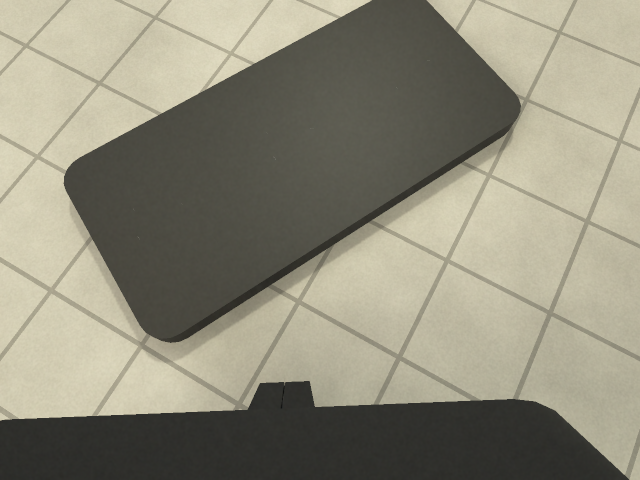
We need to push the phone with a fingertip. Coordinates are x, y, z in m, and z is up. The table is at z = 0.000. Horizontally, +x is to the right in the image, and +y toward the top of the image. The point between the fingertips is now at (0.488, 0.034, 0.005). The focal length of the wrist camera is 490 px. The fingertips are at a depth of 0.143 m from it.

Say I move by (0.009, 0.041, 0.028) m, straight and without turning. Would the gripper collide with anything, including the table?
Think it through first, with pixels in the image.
Path of the gripper's tip: (285, 398) to (314, 235)
Height above the table: 0.005 m to 0.033 m
Nothing is in the way.
Answer: No.
